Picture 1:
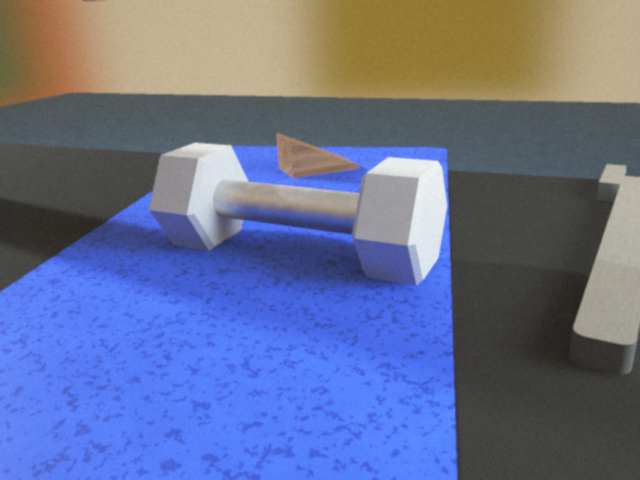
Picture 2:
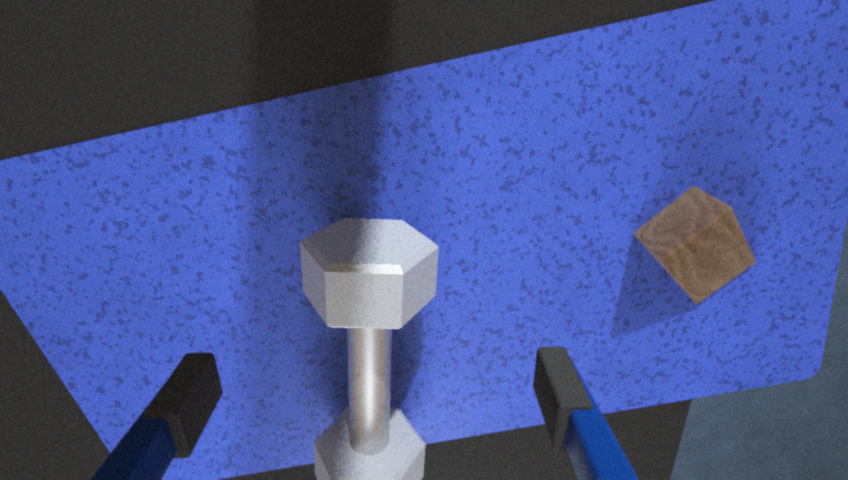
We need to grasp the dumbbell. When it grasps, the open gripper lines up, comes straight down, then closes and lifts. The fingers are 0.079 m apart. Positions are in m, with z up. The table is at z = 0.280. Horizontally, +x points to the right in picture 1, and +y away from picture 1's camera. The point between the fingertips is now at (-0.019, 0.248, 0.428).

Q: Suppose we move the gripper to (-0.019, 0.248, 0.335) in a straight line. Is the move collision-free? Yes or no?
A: Yes
